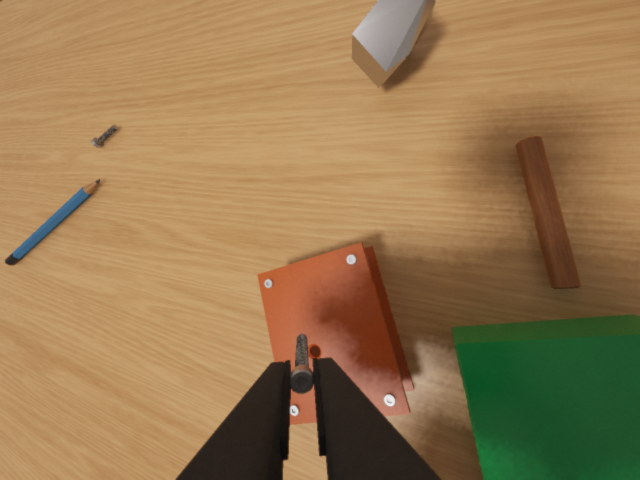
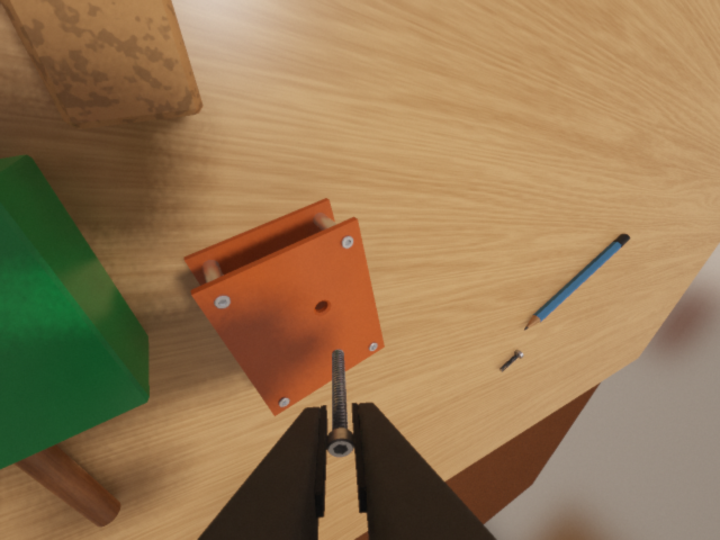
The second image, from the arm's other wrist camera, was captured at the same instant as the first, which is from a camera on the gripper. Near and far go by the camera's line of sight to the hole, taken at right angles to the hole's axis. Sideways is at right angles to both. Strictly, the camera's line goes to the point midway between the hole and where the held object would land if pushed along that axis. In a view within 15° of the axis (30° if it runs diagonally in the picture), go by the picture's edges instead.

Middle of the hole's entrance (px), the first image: [314, 351]
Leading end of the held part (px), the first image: [301, 338]
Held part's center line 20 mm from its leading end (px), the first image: [301, 362]
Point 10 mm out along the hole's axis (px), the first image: [303, 359]
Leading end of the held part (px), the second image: [338, 353]
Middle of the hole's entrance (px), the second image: [322, 308]
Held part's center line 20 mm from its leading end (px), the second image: [339, 405]
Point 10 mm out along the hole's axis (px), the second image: [335, 325]
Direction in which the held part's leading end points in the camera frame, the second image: [-0.09, -0.41, 0.91]
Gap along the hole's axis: 14 mm
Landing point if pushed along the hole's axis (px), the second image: [320, 327]
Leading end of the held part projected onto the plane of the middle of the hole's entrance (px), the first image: [316, 330]
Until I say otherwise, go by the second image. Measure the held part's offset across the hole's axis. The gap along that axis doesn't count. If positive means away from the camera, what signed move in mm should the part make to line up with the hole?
-7 mm
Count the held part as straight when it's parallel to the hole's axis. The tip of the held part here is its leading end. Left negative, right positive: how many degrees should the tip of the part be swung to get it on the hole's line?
-21°
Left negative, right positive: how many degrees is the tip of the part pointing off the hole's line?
21°
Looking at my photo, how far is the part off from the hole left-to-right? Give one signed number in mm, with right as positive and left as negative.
-5 mm
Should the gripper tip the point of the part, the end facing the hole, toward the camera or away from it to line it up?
Toward the camera
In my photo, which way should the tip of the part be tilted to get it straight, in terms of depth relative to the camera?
Toward the camera
